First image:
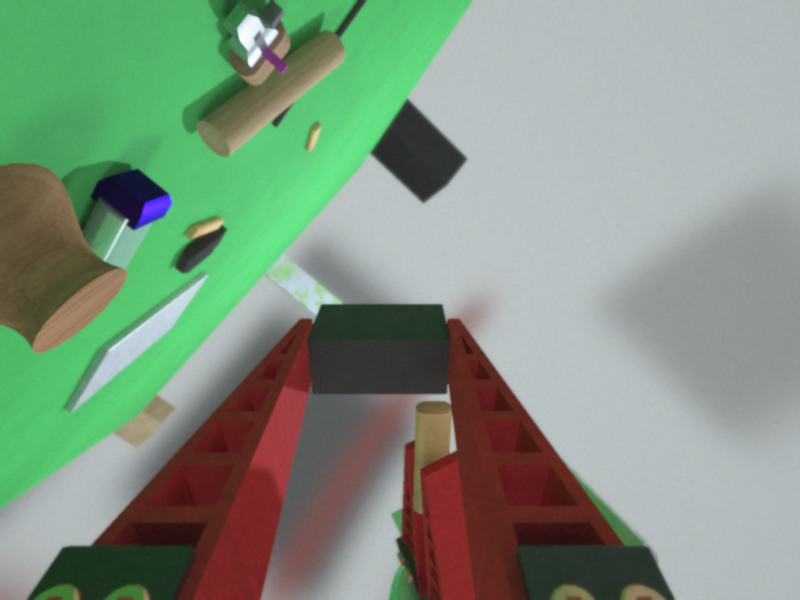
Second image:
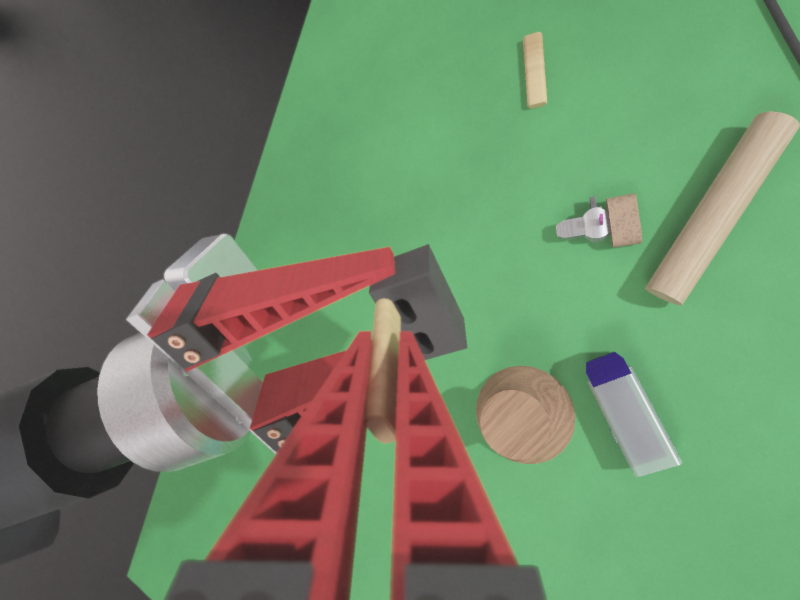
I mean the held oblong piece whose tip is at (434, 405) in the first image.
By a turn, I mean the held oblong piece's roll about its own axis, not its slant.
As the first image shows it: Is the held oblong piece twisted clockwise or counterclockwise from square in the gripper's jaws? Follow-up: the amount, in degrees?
23° clockwise

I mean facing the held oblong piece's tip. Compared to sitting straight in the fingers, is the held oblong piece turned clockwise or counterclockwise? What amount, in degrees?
23° clockwise

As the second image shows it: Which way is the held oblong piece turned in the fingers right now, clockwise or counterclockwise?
Counterclockwise

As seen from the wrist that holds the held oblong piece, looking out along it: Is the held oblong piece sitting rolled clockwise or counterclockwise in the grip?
Counterclockwise
